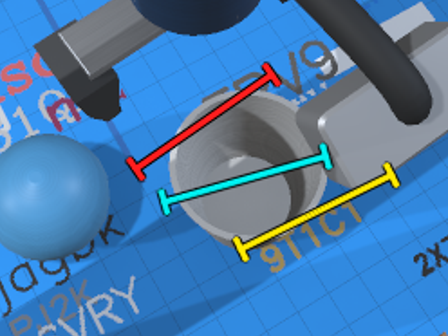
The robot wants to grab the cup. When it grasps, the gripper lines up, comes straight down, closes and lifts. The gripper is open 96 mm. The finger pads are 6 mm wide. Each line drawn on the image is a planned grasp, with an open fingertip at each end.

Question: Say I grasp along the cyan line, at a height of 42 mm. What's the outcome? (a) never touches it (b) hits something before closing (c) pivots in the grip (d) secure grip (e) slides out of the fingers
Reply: d
